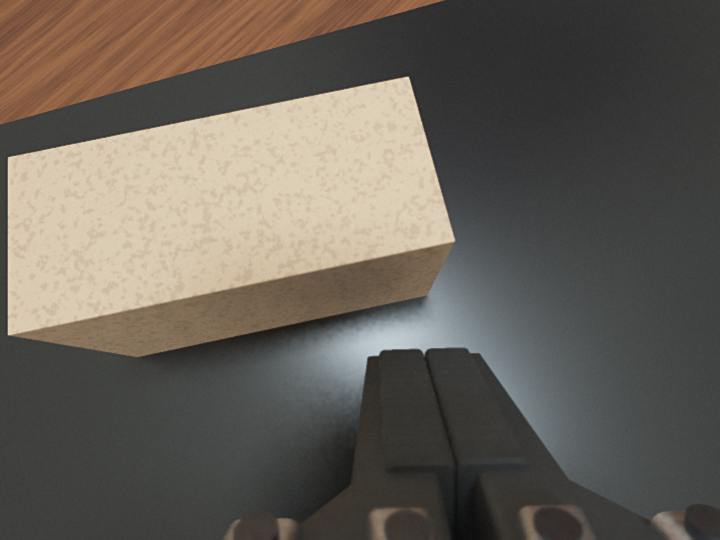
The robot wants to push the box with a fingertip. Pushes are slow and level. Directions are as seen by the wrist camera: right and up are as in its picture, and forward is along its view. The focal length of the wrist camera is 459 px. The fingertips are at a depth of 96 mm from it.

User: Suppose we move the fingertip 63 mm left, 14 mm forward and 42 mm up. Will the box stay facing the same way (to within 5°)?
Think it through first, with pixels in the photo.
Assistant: The push goes from [424, 404] to [154, 214].
In the photo, it goes mostly left.
The center of mass is at [252, 237].
The push's line passes below the center of mass.
Pushing left, below the center of mass, turns it clockwise.
Answer: No

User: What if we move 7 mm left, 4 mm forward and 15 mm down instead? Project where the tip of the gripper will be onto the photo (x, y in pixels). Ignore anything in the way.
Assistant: [389, 470]

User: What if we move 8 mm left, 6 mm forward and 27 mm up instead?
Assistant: [382, 275]

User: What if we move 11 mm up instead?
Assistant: [424, 352]
